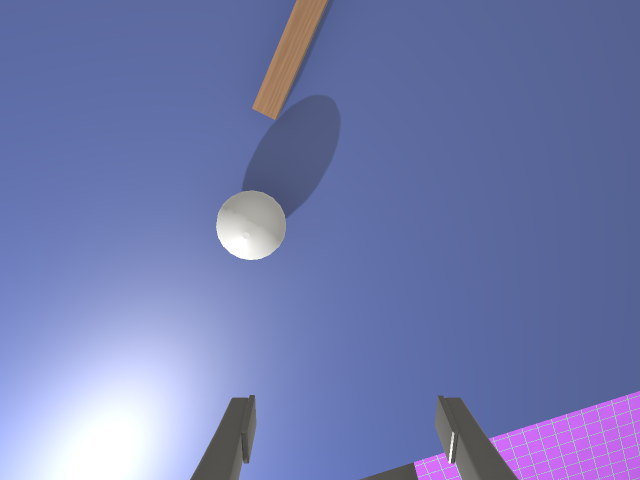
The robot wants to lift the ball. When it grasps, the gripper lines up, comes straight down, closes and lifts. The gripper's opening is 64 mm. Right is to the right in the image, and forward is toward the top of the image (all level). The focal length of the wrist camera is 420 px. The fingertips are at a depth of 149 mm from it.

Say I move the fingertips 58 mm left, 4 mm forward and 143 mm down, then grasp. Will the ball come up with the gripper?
No

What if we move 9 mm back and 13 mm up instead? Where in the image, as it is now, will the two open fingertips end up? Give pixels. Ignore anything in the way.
[251, 459] and [444, 459]
